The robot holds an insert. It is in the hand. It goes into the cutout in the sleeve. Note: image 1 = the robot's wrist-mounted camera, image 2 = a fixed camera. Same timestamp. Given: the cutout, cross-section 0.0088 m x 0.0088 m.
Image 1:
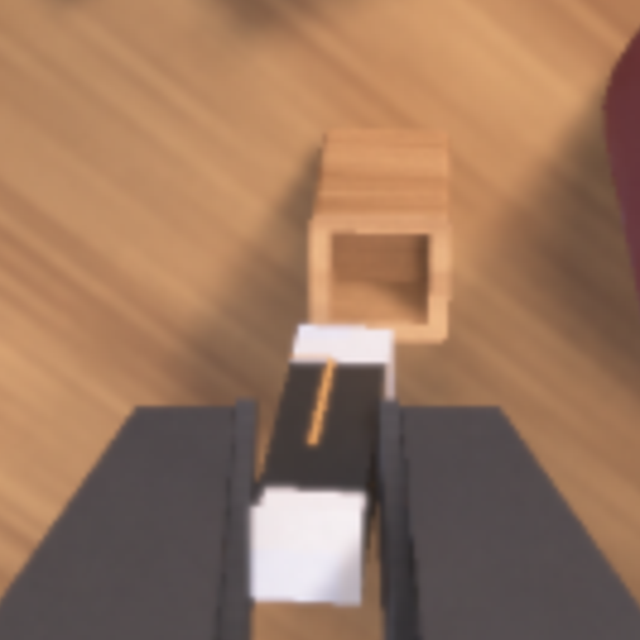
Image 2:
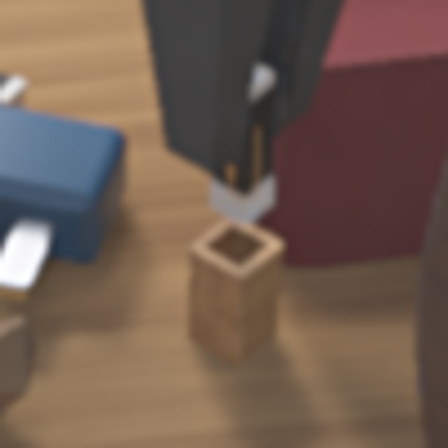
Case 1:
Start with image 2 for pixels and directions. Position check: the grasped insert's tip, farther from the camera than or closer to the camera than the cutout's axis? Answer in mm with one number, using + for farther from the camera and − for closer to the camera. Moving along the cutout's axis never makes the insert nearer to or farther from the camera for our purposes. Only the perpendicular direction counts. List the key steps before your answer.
Image 2: tip at [242, 205], cutout at [236, 245]
Image 1: tip at [346, 368], cutout at [380, 278]
Let g be the gap along the axis, d the offset away from image 2's camera, and s the offset to the right in image 2
s ≈ 0.7 mm
In image 2 it looks 7.0 mm out along the axis: 0.77 g + 0.64 d = 7.0
In image 1 it looks 7.7 mm out along the axis: 0.42 g - 0.57 d + 0.7 s = 7.7
Solving: g = 12.2 mm, d = -3.7 mm
Answer: -3.7
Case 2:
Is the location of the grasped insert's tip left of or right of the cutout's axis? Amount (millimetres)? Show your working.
Tip at [242, 205], cutout at [236, 245]
Gap along the axis ≈ 12.2 mm
Pushed straight in, it lands at [239, 259]
Its miss has a component of 3.7 px right
Scale that way ≈ 5.59 px/mm
Offset = 3.7 / 5.59 = 0.7 mm
Answer: Right, 0.7 mm
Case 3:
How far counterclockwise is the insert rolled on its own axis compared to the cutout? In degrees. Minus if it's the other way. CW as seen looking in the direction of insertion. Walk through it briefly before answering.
Across its tip, its midline runs from [225, 196] to [259, 214]
Matched to the cutout, that would run from [225, 196] to [259, 214]
So it's rolled about 0°
Answer: 0
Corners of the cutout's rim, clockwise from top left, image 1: [330, 232], [431, 234], [428, 323], [330, 321]
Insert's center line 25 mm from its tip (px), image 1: [313, 521]
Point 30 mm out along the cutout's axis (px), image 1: [370, 445]
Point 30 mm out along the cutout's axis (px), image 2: [242, 112]
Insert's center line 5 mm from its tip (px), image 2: [241, 183]
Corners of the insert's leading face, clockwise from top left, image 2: [211, 207], [238, 185], [272, 203], [245, 226]
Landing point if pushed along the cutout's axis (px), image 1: [351, 305]
